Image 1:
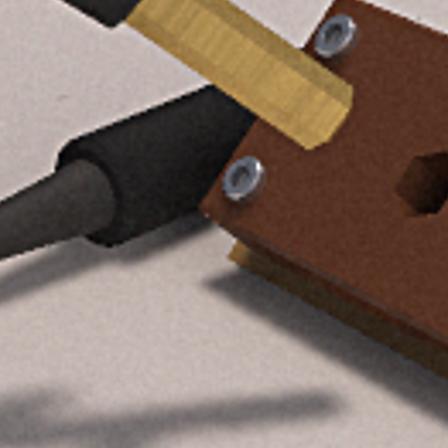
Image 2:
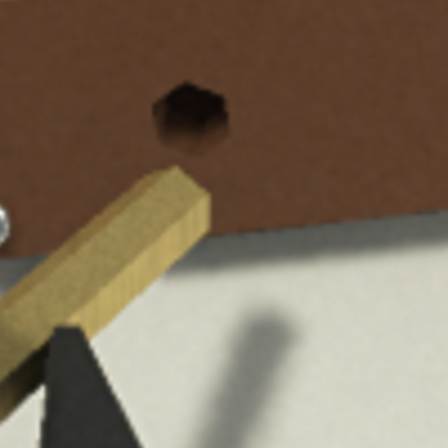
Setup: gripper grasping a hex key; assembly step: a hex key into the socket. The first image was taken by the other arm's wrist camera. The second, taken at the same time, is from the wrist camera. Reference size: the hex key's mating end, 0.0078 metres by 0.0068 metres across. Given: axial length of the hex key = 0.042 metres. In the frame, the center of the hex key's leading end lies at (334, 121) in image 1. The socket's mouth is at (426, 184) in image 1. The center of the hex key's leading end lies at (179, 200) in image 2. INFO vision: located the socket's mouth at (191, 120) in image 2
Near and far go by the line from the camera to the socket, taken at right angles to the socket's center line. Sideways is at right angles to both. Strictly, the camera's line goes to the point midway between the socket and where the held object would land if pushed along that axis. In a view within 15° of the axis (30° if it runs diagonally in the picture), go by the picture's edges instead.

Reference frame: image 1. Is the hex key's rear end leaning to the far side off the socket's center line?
yes

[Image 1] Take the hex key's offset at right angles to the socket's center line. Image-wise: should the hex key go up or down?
Up

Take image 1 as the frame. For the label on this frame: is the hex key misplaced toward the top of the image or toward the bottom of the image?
Bottom

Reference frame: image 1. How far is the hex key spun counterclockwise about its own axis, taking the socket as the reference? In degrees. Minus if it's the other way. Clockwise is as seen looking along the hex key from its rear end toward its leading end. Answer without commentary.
-10
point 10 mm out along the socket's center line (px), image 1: (373, 141)
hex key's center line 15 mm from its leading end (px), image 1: (217, 39)
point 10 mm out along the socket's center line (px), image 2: (182, 162)
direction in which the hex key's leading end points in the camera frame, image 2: [0.50, -0.42, 0.76]
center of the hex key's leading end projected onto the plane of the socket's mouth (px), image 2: (193, 129)
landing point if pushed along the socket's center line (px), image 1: (421, 192)
